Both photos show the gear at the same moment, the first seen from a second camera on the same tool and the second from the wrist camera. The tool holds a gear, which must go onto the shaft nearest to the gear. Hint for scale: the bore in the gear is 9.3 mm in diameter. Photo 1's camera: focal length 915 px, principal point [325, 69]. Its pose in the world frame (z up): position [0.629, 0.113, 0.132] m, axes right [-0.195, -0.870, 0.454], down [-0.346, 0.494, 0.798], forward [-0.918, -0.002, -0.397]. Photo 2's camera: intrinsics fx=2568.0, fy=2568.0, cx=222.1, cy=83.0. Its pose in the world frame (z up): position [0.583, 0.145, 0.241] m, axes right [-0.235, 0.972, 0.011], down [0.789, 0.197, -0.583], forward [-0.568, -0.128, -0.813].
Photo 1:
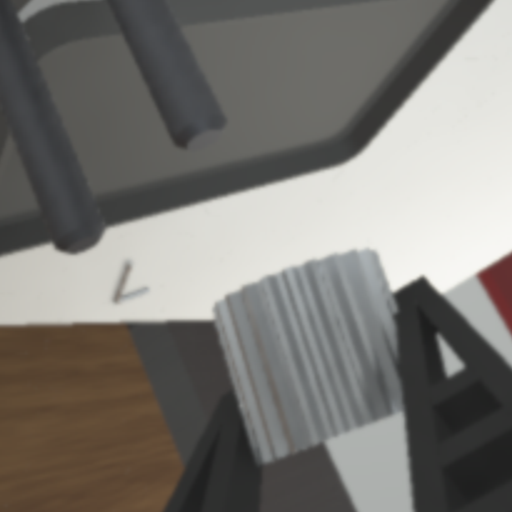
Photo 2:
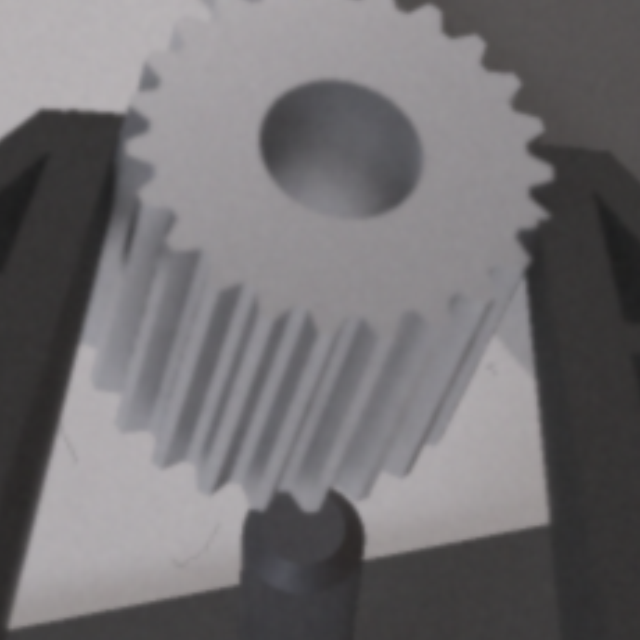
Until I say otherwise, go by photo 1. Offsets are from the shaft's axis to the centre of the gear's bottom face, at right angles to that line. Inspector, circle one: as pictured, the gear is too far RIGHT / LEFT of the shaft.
Right

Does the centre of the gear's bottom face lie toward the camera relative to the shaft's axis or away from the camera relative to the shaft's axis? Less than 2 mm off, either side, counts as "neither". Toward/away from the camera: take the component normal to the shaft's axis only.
neither

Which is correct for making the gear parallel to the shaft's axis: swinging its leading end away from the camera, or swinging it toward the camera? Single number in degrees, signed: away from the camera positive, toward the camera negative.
4

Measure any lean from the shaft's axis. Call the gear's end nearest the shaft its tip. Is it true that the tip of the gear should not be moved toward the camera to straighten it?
Yes
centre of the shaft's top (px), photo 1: [204, 140]
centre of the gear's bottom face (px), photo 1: [295, 280]
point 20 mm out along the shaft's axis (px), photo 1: [261, 258]
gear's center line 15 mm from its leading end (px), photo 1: [331, 389]
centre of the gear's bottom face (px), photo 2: [273, 334]
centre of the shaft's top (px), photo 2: [304, 526]
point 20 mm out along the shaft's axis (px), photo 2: [315, 386]
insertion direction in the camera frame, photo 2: [-0.01, 0.58, 0.81]
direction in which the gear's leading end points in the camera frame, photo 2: [-0.17, 0.58, 0.80]
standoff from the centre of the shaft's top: 2.5 cm
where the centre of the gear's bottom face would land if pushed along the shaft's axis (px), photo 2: [264, 516]
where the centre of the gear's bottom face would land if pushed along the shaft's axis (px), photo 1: [221, 130]
